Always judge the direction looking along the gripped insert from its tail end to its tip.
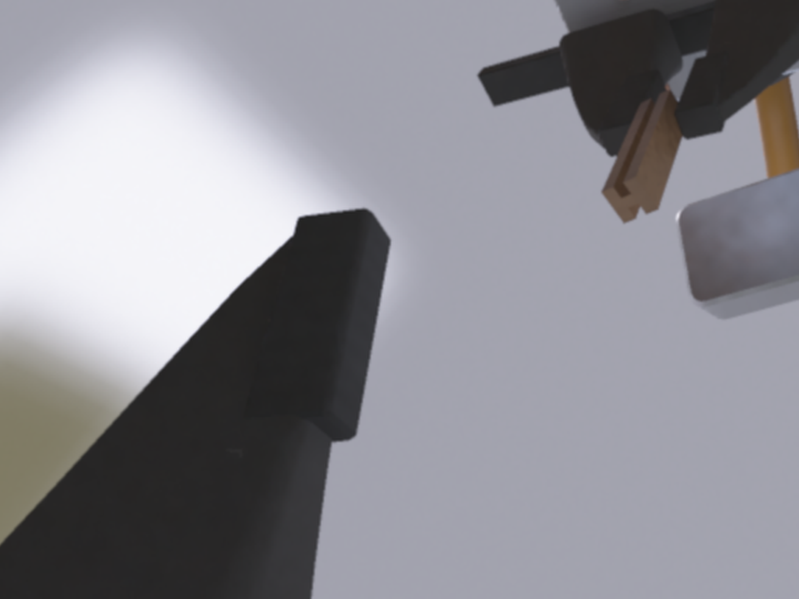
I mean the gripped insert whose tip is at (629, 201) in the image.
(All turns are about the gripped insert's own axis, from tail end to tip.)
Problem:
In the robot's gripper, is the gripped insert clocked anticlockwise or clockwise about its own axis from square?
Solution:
clockwise
